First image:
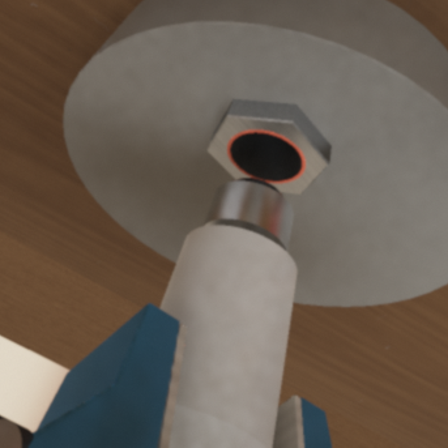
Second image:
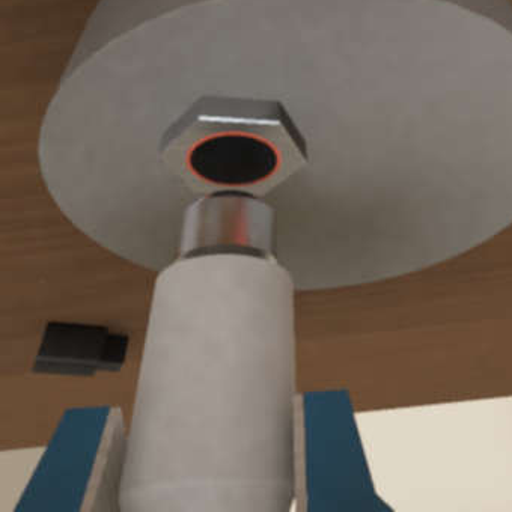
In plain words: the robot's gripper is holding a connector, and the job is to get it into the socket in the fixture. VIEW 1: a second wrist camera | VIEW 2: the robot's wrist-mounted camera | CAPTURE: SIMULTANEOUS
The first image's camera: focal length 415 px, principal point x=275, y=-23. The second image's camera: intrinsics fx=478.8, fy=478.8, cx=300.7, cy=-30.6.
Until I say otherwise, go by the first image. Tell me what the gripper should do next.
It's lined up and straight, so push it straight in.
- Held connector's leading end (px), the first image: x=256, y=195
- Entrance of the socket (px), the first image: x=265, y=157
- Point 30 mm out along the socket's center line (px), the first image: x=231, y=290
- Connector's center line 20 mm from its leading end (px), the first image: x=231, y=292
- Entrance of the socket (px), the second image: x=233, y=160
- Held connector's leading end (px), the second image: x=230, y=207
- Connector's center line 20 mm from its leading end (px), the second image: x=222, y=325
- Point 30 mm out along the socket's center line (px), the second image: x=222, y=323
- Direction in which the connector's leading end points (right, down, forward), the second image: [-0.05, -0.59, 0.81]
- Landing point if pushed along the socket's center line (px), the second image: x=233, y=160
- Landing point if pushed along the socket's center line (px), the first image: x=265, y=157
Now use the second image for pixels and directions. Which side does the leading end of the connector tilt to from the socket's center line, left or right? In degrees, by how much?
0°
